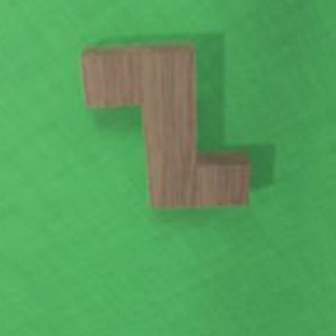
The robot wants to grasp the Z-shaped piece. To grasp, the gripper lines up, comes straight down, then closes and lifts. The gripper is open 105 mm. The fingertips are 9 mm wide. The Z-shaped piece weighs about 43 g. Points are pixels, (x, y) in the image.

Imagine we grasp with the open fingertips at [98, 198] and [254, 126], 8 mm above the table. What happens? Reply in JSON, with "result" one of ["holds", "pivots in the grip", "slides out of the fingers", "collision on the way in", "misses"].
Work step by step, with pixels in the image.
Way in: clear.
The fingers overlap it by 8 mm from their tips.
Width at the pads: 34 mm
Once gripped, the pads press on it about 25° from head-on.
Weight: about 43 g
Center of mass: [170, 129], 23 mm horizontally from the middle of where it's gripped
The pads can hold that.
Answer: {"result": "holds"}
